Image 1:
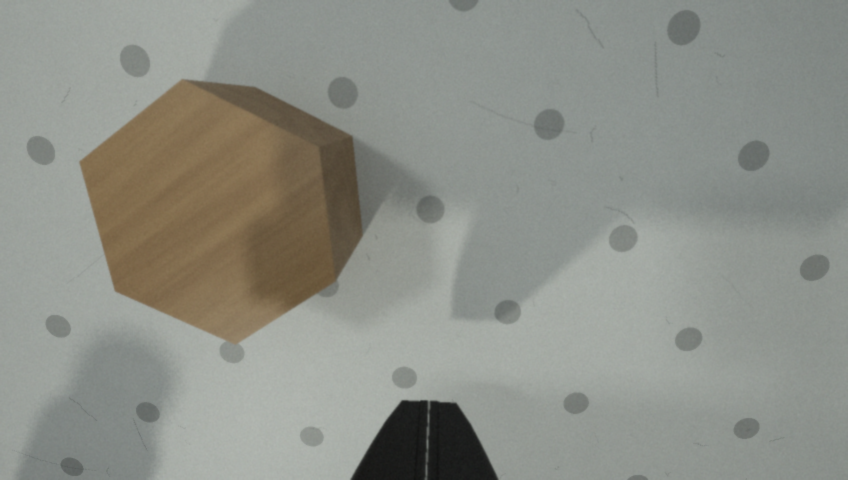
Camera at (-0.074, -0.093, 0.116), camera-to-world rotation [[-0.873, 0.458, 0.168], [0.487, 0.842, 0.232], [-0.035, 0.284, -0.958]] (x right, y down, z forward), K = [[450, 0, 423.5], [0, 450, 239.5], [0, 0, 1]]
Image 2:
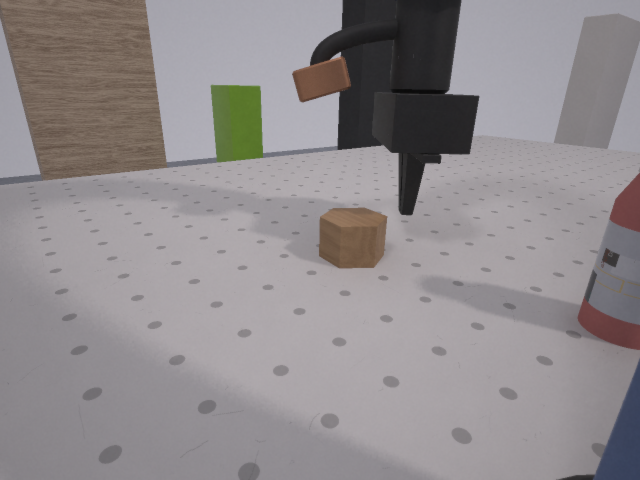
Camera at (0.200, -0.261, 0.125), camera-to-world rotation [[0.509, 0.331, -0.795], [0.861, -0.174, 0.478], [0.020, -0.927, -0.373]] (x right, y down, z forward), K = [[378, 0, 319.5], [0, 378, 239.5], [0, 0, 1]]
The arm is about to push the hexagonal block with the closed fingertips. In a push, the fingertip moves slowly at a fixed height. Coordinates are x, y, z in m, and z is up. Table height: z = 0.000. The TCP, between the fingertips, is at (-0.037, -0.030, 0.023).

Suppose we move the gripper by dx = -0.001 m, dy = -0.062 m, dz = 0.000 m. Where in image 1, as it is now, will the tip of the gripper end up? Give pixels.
(290, 195)

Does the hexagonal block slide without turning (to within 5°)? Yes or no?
No
